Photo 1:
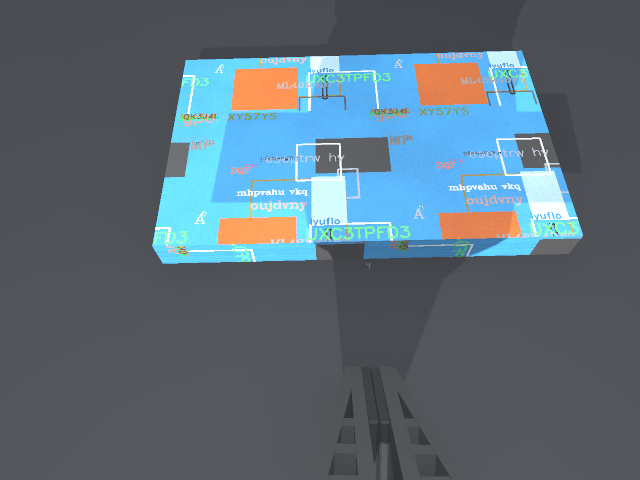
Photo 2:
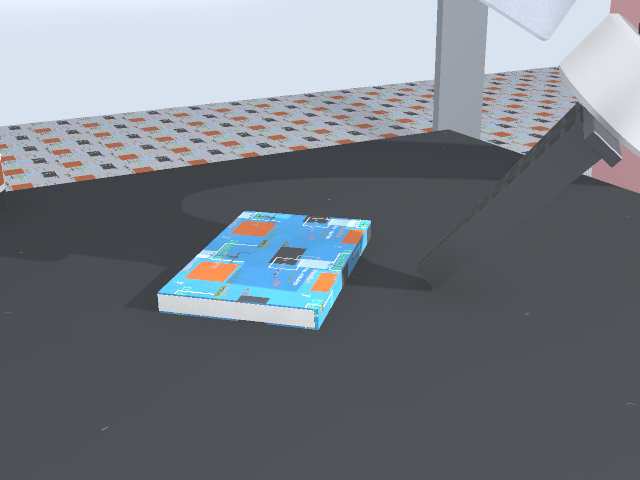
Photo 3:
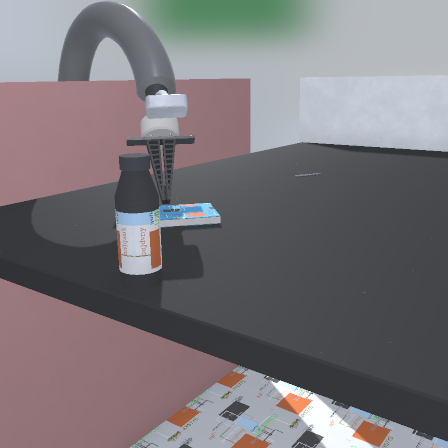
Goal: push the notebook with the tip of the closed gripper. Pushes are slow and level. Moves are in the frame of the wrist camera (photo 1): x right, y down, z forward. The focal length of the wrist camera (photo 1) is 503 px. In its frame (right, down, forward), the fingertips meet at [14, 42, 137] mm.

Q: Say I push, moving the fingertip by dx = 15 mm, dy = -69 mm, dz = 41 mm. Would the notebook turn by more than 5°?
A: Yes.

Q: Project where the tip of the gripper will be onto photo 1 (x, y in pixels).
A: [401, 163]

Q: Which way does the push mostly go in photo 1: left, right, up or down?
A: up

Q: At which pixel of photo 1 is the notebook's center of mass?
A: [358, 147]
